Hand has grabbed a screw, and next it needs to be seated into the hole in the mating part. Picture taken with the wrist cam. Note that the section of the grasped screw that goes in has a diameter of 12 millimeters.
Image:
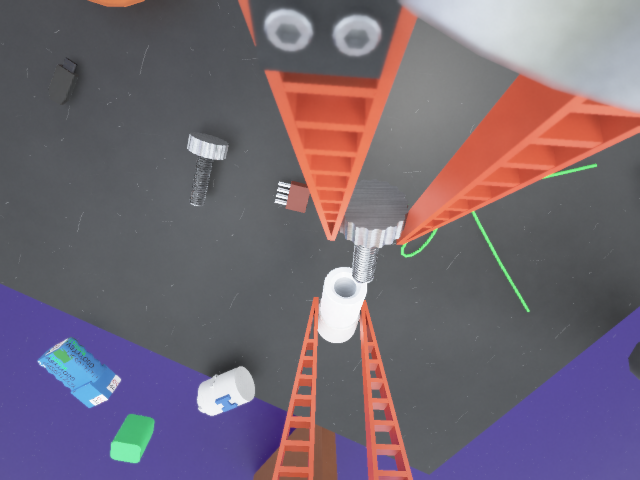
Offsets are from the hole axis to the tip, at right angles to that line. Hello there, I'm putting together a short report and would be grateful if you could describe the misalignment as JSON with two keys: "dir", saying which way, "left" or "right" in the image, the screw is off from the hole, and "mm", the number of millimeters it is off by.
{"dir": "right", "mm": 7.2}

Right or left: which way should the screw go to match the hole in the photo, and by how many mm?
Left, 7.2 mm

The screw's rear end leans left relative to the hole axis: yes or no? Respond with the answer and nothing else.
yes

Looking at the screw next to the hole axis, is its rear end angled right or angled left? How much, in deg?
5° left

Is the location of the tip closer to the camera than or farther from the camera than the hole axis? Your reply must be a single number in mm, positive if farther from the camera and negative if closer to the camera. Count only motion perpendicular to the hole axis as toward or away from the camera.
4.9

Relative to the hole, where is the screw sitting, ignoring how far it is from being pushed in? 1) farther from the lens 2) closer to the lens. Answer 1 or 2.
1

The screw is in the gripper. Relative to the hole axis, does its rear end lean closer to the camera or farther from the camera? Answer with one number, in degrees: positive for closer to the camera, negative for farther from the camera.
-1
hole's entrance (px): x=345, y=285
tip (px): x=362, y=274
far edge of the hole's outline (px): x=348, y=275
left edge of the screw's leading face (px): x=352, y=272
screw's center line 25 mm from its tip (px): x=366, y=246
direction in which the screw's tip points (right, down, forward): [0.02, 0.62, 0.78]
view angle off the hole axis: 29°
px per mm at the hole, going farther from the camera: 1.6
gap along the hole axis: 7.1 mm
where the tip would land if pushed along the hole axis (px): x=360, y=281
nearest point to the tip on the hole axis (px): x=347, y=278
